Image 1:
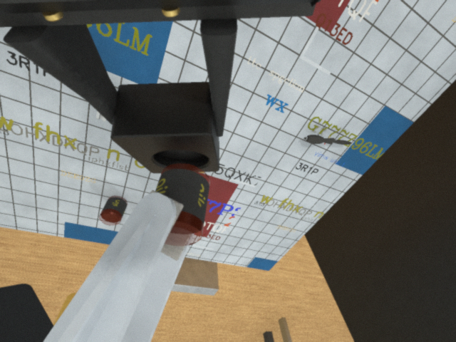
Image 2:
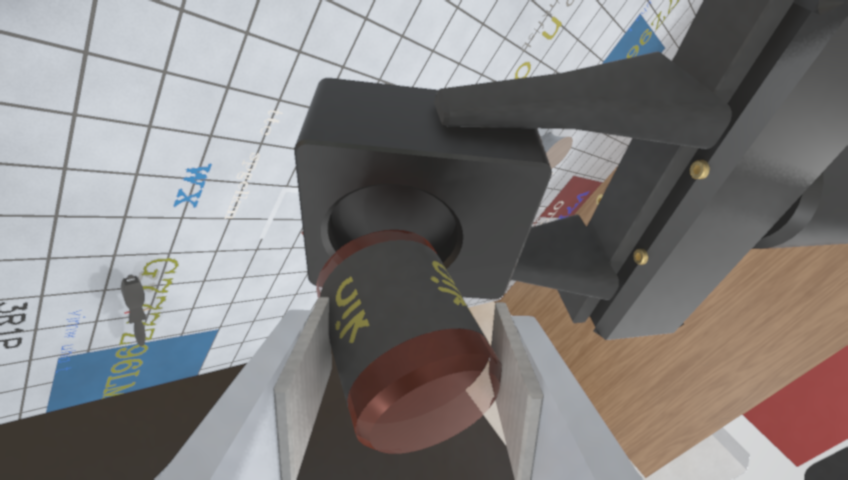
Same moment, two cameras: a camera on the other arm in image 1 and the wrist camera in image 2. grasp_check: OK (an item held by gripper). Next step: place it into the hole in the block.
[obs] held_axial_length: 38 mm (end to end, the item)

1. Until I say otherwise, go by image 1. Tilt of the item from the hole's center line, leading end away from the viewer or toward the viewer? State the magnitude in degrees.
away, 20°
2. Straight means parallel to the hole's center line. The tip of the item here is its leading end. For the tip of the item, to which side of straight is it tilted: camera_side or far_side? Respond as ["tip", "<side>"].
["tip", "far_side"]
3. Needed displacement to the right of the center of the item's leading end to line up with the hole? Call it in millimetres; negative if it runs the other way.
-3.2
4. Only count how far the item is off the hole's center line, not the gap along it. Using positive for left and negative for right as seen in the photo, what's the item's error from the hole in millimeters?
-3.2 mm
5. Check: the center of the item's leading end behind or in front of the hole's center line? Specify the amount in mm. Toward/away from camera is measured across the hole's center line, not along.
behind, 2.6 mm
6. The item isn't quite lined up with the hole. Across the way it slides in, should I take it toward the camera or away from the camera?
toward
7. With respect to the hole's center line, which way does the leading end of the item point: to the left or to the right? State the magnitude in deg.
right, 9°
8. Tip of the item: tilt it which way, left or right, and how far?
9° to the left
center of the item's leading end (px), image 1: [186, 177]
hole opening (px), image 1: [181, 161]
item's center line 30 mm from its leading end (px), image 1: [175, 221]
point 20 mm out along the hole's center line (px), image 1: [180, 193]
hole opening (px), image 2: [392, 240]
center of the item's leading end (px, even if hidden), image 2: [376, 272]
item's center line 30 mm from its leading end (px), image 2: [421, 376]
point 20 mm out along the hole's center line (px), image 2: [387, 303]
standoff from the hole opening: 9.1 mm
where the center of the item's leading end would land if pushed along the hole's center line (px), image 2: [379, 245]
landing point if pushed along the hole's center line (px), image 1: [187, 163]
